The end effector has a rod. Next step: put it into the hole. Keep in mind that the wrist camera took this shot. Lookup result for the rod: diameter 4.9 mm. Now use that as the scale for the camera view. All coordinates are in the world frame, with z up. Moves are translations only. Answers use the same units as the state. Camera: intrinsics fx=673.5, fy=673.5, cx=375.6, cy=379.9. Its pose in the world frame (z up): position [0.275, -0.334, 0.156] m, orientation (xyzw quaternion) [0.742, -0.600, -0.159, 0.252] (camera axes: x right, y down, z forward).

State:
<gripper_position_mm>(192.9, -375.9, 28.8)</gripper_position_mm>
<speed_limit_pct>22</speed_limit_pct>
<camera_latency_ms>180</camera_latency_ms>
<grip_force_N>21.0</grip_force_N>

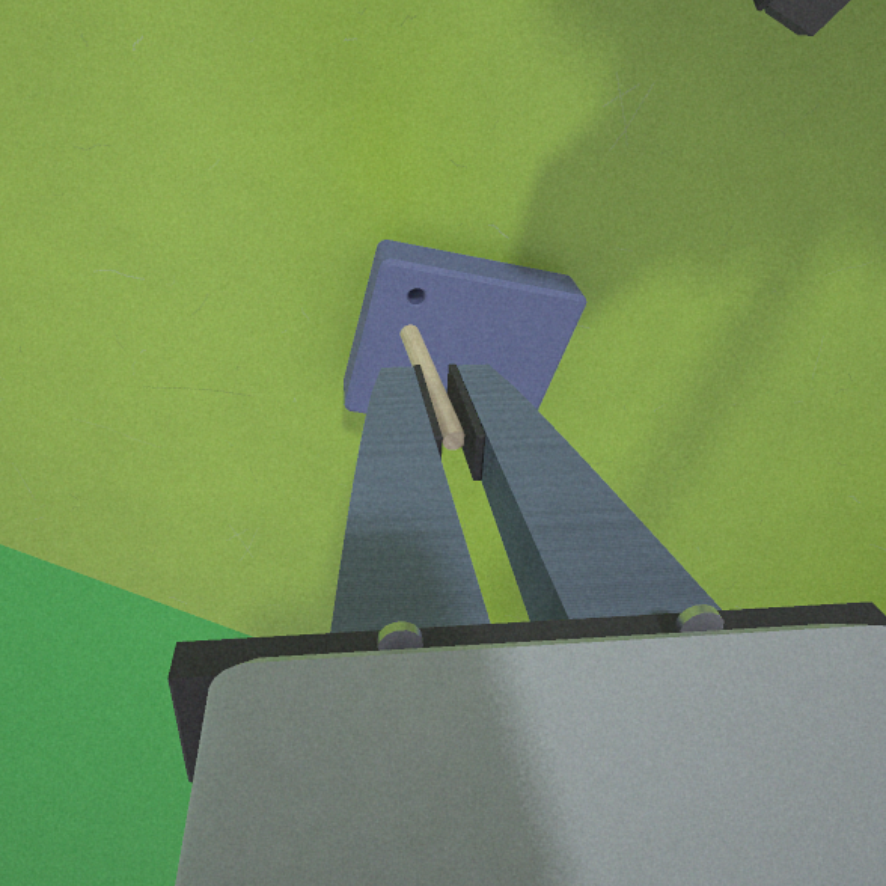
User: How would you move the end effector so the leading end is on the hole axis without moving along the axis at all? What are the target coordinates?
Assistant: (193.0, -380.4, 28.8)

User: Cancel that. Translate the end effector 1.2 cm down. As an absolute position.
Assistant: (192.9, -375.9, 16.8)
